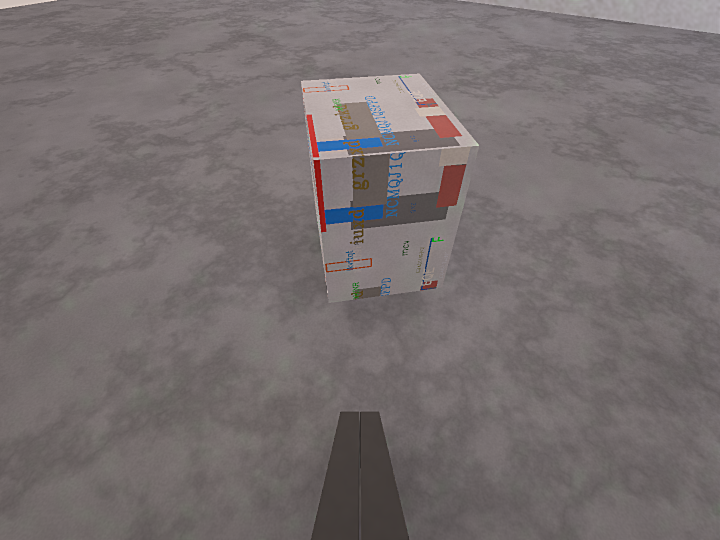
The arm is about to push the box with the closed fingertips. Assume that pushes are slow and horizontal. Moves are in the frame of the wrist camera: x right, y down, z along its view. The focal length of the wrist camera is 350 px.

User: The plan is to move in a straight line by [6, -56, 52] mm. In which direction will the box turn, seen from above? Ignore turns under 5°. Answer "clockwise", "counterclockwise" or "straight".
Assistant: straight

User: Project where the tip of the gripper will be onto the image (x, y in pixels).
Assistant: [371, 261]

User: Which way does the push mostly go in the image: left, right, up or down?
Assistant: up

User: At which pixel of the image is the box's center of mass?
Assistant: [374, 188]
